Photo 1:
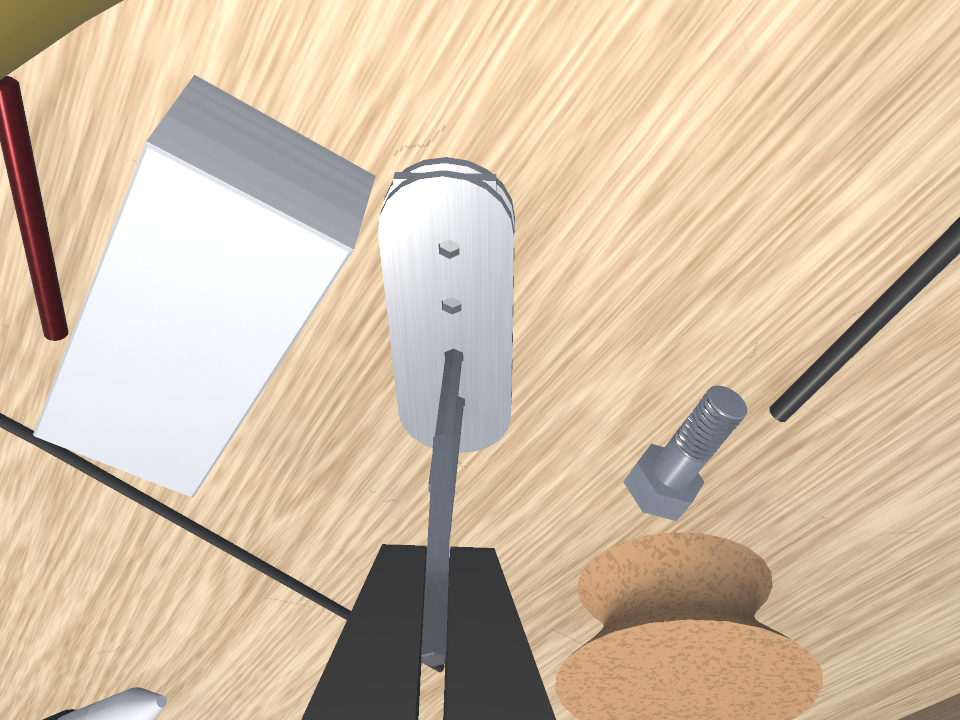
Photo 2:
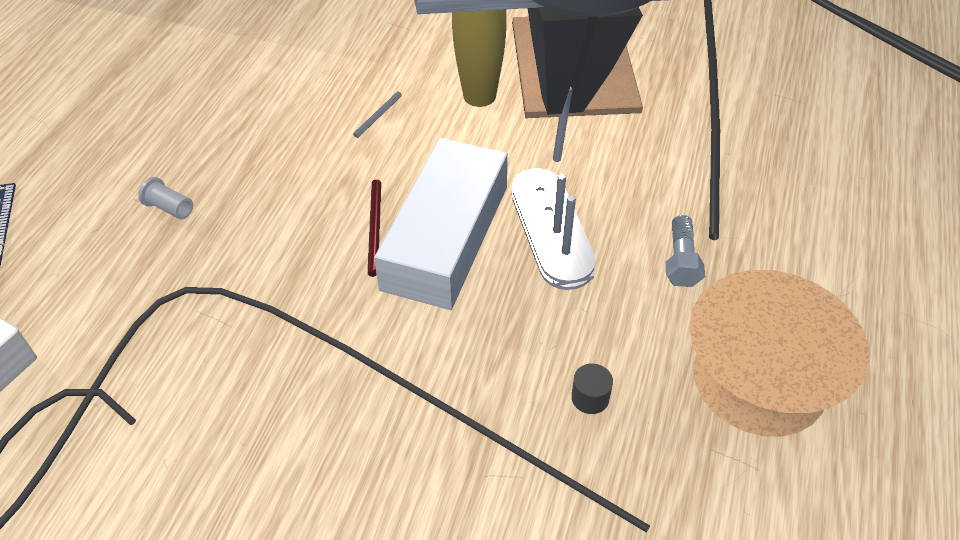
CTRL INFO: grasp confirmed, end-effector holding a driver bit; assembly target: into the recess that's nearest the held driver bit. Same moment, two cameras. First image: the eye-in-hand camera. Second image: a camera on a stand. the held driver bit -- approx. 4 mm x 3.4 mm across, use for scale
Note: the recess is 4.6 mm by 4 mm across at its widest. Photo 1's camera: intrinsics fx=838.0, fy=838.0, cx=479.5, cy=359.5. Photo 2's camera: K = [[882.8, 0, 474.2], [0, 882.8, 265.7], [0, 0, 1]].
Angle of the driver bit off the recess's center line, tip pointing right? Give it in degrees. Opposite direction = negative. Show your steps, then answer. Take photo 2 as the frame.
Tip at (556, 159)
30 mm back along its center line: (564, 108)
If it were straight, that would be at (560, 109)
The difference has a component of 3.8 px right
At about 2.3 px/mm, that's 3.8 / 2.3 = 1.7 mm
Its tail end leans asin(1.7 / 30) = 3° that way, so its tip points left
Answer: -3
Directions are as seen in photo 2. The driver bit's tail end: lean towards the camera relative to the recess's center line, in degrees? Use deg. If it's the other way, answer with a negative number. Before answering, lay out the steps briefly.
If it were straight, the driver bit would be seen about 47° from end-on
It's seen about 48° from end-on
Its tail end leans 48 - 47 = 1° farther from the camera, so its tip points closer to the camera
Answer: -1
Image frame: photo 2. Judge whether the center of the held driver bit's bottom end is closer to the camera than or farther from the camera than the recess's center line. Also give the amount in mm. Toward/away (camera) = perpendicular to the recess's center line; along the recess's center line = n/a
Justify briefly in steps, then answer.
Photo 2: tip at (556, 159), recess at (548, 209)
Photo 1: tip at (442, 440), recess at (451, 305)
Let g be the gap along the axis, d the offset away from photo 2's camera, and s the offset to the right in photo 2
s ≈ 1.9 mm
In photo 2 it looks 23.2 mm out along the axis: 0.69 g + 0.72 d = 23.2
In photo 1 it looks 23.5 mm out along the axis: 0.63 g - 0.76 d + 0.16 s = 23.5
Solving: g = 35.1 mm, d = -1.4 mm
Answer: Closer, 1.4 mm
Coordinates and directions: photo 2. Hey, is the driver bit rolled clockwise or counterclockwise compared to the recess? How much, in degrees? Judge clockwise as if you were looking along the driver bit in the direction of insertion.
Clockwise, 4°
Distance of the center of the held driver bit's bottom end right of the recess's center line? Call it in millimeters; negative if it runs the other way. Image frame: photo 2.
1.9
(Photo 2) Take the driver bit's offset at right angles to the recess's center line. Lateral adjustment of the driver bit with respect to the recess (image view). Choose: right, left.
Left
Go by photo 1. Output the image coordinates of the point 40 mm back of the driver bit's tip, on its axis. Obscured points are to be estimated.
(433, 653)
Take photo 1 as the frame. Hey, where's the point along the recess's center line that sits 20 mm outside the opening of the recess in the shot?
(442, 373)
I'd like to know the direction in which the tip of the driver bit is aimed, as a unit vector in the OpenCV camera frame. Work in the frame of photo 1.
[0.00, -0.68, 0.74]
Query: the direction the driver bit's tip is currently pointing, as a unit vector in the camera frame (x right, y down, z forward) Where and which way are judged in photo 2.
[-0.05, 0.65, 0.76]
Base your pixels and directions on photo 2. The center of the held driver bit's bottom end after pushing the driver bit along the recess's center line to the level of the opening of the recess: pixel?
(552, 211)
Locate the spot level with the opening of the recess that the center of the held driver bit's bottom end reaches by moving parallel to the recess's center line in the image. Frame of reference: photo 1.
(458, 313)
